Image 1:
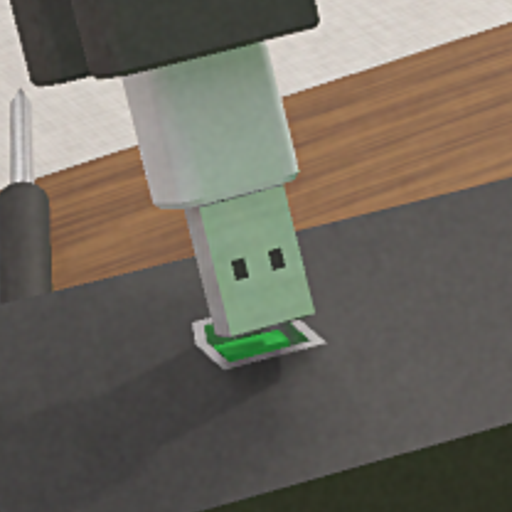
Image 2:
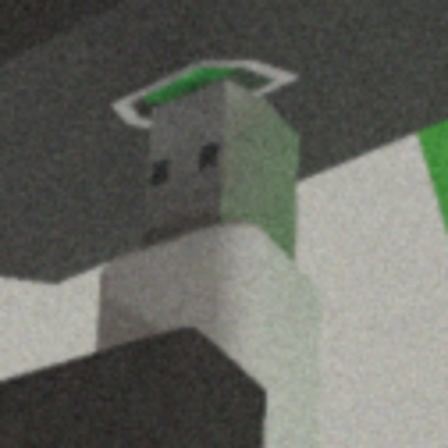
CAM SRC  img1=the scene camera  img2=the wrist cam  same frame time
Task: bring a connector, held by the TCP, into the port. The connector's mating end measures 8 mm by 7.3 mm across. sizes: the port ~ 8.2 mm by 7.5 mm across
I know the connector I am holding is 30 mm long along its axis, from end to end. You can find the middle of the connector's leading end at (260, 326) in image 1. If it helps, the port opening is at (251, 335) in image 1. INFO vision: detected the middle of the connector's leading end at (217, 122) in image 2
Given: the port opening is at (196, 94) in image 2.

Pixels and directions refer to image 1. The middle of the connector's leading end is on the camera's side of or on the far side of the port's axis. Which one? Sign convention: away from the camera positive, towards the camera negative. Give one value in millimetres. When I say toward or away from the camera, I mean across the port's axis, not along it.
-1.5
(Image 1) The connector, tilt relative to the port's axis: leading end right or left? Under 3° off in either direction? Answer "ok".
Right
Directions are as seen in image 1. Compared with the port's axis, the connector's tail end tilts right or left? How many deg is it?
12° left
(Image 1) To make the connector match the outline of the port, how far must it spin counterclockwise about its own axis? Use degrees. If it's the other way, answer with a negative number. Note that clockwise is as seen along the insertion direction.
4
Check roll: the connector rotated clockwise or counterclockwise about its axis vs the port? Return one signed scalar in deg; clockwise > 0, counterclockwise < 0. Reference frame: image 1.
4
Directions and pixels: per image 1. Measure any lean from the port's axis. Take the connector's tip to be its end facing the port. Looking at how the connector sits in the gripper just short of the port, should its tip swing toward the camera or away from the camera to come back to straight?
Its tip should swing 21° away from the camera.
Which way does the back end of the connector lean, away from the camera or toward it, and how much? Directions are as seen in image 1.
Away from the camera, 21 degrees.
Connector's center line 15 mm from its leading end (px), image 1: (219, 160)
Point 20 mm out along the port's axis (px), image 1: (242, 129)
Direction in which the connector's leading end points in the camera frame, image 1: [0.22, 0.95, 0.22]
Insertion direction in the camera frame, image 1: [-0.01, 0.84, 0.55]
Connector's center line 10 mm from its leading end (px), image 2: (211, 251)
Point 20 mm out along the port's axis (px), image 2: (265, 391)
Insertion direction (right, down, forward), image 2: [-0.21, -0.97, 0.11]
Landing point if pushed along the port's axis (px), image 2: (211, 98)
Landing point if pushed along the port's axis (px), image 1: (260, 342)
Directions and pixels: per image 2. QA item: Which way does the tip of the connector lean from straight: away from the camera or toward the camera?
The tip leans 20° away from the camera.
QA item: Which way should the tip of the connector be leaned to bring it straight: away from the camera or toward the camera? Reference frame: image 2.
The tip should be leaned 20° toward the camera.
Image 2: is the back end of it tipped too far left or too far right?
left
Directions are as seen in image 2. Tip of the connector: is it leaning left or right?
Right.
